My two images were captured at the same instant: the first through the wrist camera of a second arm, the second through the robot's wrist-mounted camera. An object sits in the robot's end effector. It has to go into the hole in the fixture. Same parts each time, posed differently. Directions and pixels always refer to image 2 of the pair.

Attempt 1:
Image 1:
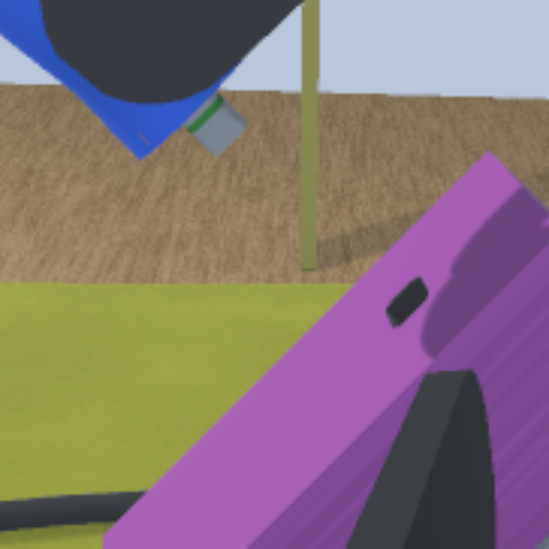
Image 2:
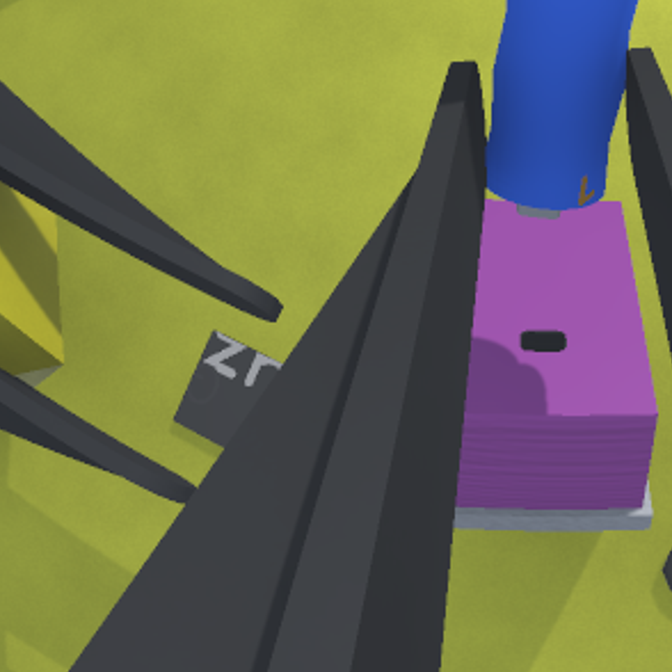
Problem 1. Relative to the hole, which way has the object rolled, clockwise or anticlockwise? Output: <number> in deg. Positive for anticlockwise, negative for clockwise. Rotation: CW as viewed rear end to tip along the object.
0

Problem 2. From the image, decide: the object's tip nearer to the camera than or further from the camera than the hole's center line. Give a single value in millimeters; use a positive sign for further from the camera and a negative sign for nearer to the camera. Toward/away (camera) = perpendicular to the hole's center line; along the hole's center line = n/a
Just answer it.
-0.7

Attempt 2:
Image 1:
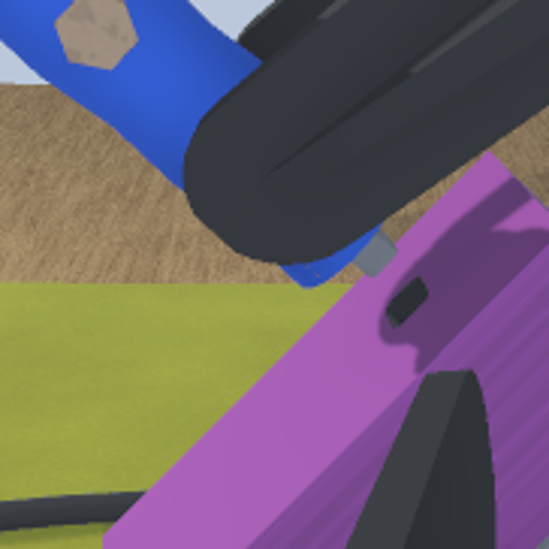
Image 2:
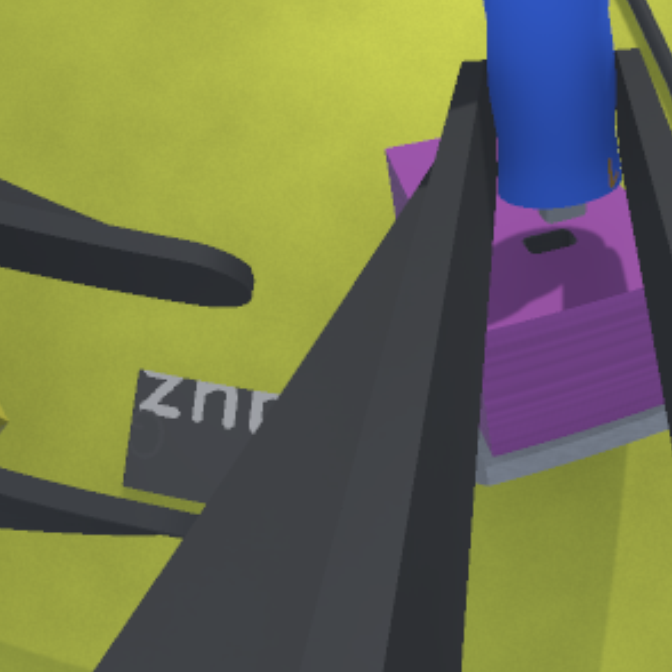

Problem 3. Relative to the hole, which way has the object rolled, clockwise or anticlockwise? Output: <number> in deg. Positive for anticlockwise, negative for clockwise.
2

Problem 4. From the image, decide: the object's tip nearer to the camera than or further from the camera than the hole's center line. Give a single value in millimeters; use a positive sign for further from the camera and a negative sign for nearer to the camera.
-0.7

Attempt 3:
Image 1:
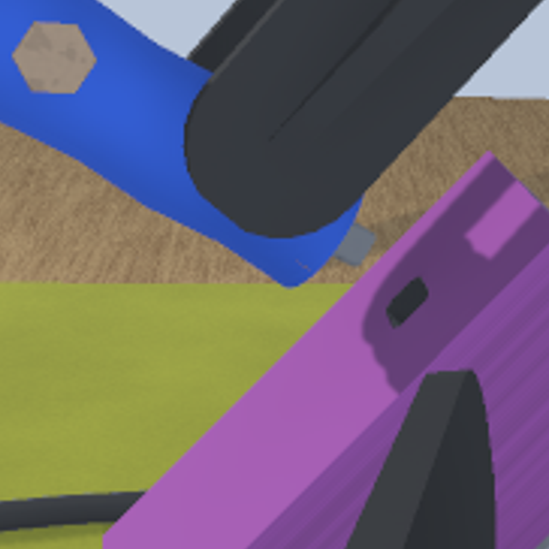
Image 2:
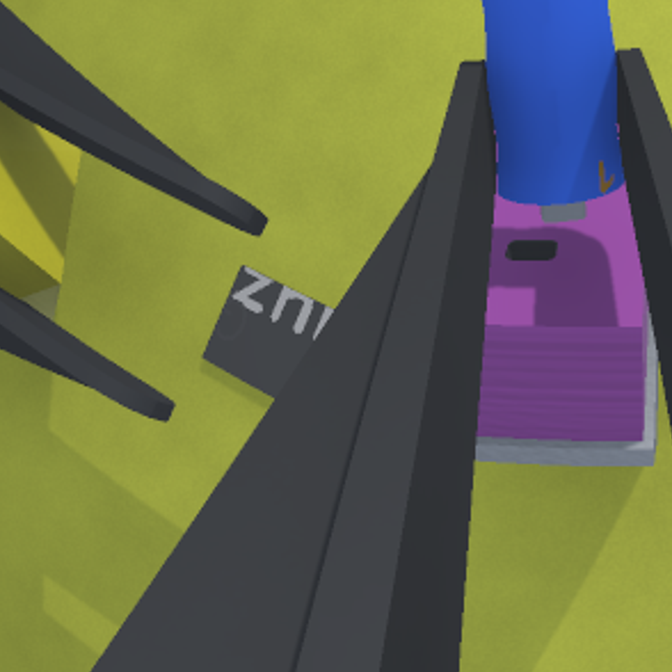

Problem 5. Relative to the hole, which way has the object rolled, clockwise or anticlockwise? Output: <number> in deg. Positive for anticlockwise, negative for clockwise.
13

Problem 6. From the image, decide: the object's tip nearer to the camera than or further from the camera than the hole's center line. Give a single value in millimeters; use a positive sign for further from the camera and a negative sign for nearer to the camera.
-1.1

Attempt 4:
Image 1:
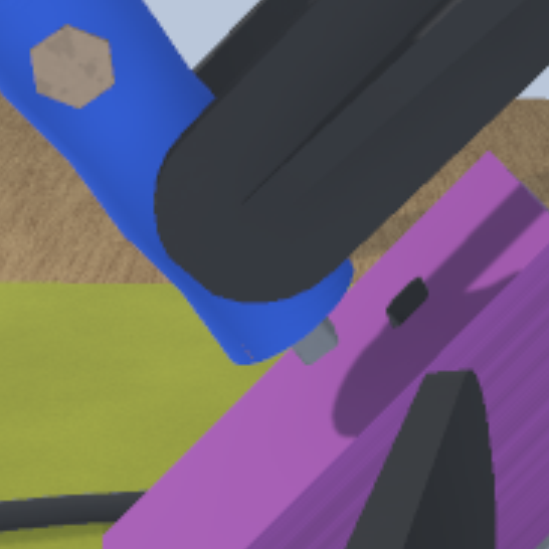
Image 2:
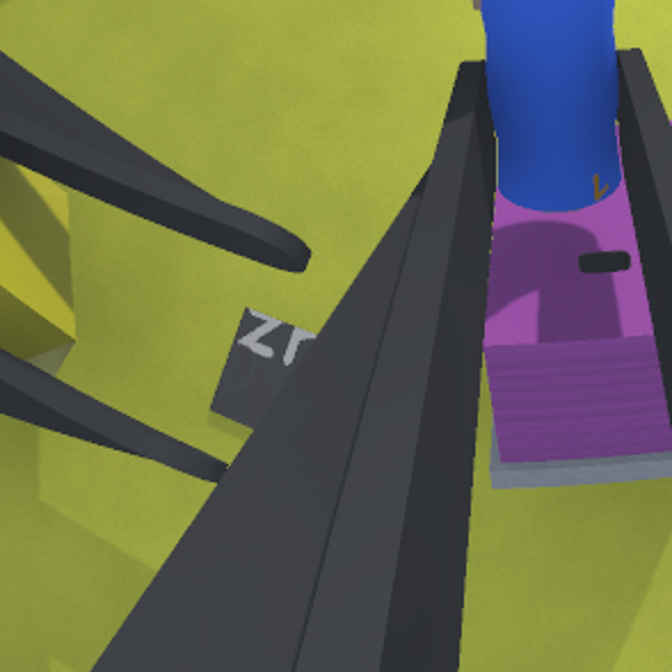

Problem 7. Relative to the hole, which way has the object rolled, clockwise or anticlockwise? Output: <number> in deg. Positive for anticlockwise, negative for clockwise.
0

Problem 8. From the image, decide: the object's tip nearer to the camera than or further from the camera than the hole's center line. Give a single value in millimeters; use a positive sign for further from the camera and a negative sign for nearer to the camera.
8.3

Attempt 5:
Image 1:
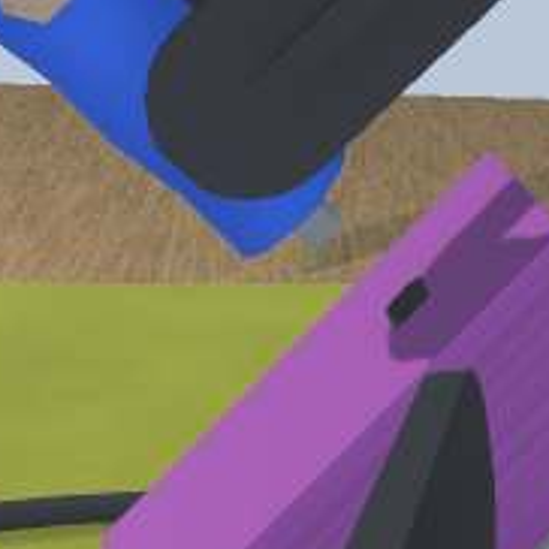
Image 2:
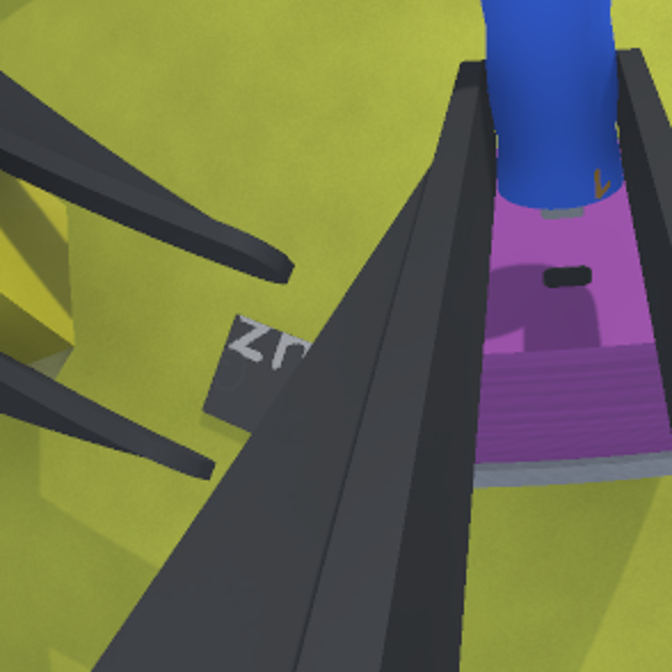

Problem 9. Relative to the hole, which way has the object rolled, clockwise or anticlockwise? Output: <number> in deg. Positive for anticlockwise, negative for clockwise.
0

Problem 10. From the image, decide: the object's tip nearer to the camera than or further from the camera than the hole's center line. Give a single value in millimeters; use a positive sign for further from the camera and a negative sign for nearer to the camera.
0.0

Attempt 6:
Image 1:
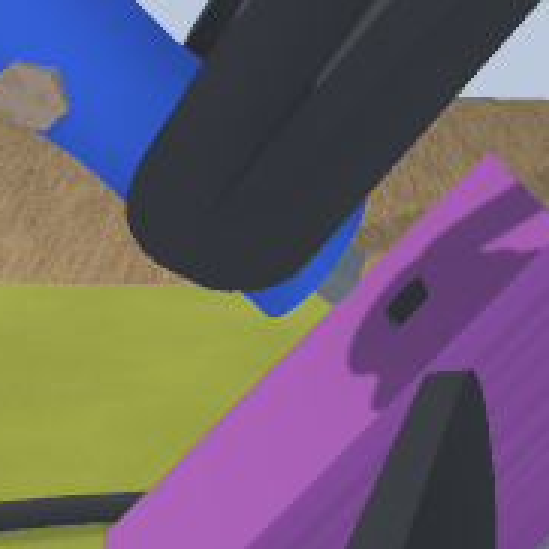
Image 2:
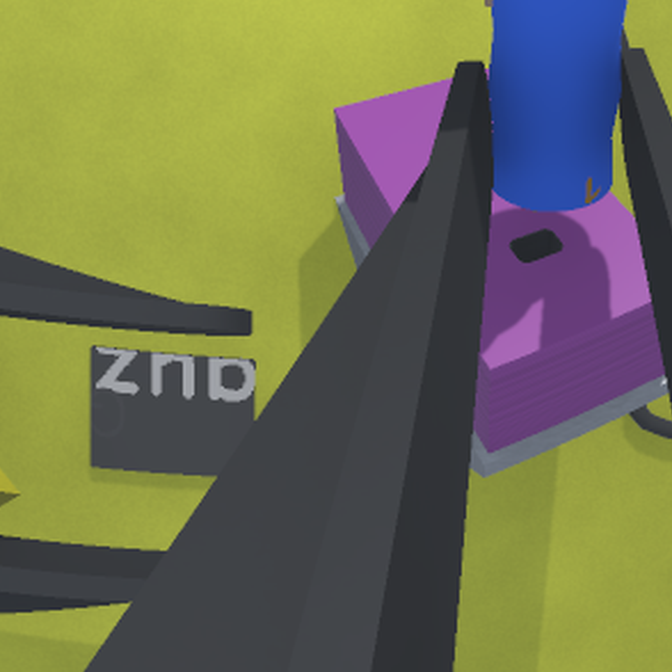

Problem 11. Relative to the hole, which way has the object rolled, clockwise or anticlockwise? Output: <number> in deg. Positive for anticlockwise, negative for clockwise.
-29

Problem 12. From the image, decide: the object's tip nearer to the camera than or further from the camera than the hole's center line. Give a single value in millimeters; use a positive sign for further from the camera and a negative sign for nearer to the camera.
4.3
